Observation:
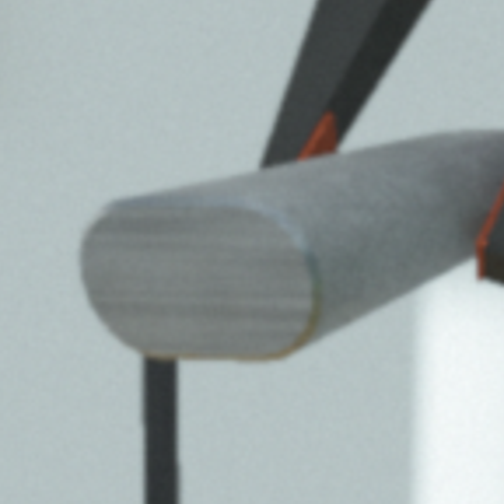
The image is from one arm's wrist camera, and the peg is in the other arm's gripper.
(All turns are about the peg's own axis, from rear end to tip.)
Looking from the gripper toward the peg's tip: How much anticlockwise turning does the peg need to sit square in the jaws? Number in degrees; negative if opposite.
16
